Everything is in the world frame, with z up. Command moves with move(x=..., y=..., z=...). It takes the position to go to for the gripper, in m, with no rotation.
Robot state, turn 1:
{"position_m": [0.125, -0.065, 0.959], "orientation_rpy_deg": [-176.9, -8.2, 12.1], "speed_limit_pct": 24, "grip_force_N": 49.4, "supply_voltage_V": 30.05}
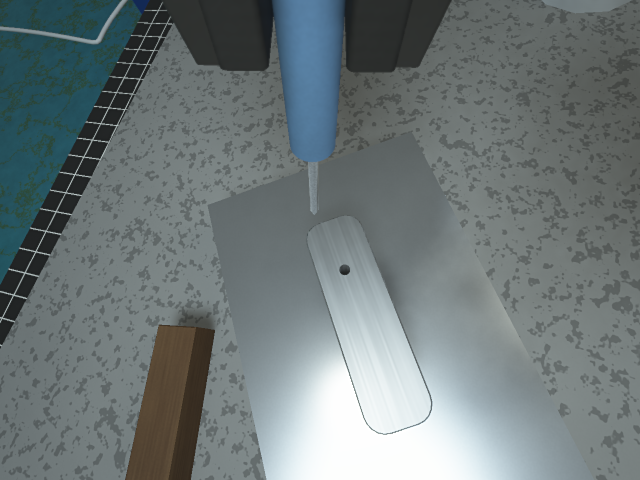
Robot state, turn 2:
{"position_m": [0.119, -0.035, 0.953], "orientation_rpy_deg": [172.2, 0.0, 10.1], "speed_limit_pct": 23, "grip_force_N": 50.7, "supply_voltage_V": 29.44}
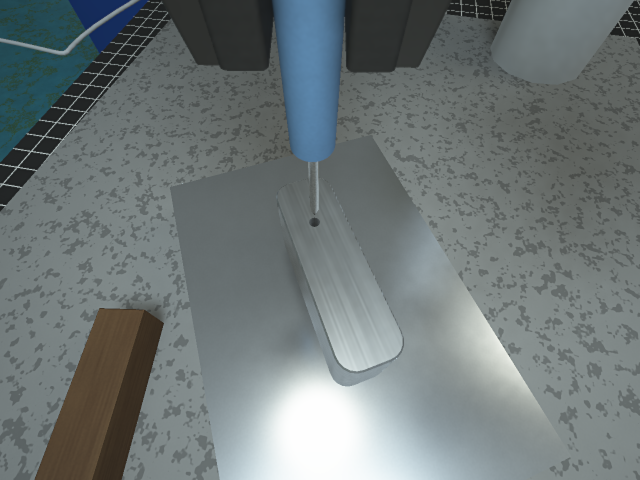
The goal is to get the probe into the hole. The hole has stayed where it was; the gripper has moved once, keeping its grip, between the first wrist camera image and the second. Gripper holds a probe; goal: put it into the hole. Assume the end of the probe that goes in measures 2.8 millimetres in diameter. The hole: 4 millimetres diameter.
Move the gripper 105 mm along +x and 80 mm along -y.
move(x=0.224, y=-0.115, z=0.953)
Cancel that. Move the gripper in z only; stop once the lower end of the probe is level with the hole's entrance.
move(x=0.119, y=-0.035, z=0.948)
